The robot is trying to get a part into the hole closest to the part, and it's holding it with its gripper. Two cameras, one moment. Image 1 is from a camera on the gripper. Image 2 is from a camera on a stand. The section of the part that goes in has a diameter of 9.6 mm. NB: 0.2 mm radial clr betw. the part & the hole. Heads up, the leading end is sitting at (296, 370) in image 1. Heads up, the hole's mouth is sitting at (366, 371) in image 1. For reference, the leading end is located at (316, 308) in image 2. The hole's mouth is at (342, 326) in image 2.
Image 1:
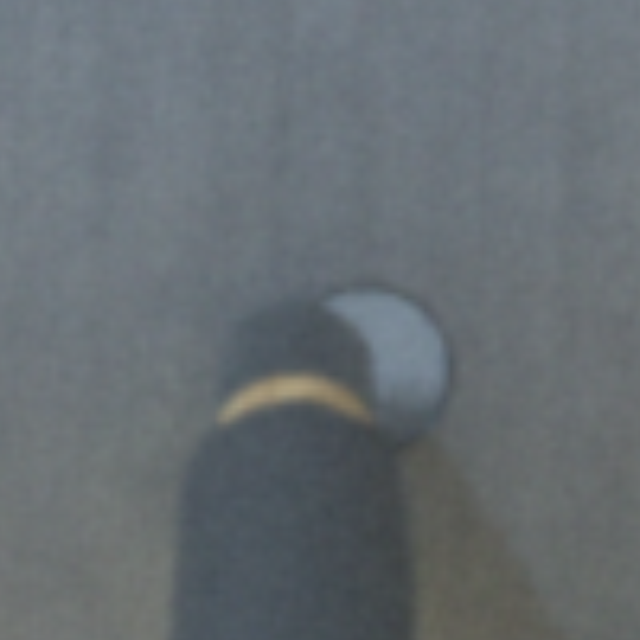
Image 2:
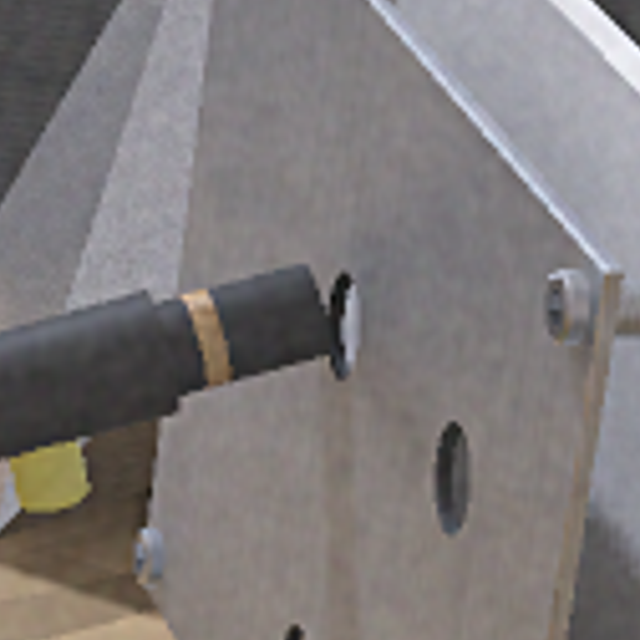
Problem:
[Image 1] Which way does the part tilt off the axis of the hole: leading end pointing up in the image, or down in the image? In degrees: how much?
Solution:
Up, 17 degrees
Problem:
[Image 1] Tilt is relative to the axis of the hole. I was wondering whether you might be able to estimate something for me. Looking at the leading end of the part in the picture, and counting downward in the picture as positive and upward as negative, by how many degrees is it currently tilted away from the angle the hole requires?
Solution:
-17°
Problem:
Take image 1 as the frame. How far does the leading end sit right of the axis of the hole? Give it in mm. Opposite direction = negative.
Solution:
-4.4
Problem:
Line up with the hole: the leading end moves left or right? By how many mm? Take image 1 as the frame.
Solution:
Right, 4.4 mm
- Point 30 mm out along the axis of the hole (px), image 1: (385, 469)
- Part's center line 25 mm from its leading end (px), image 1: (294, 591)
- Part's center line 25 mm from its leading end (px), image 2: (75, 375)
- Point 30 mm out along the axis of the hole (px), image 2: (46, 321)
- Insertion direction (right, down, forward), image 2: [0.98, 0.01, 0.20]
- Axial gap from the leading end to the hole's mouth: 1.5 mm
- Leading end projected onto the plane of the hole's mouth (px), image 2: (331, 309)
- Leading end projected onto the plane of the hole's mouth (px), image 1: (296, 366)
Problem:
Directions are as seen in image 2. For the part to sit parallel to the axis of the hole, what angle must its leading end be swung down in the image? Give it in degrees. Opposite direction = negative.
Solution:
16
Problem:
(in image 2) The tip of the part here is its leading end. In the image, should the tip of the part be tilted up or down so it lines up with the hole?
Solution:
down
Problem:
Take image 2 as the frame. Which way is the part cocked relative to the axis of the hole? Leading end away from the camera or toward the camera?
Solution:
Toward
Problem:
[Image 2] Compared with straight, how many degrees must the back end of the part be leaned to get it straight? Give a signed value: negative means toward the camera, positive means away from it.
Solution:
-6°
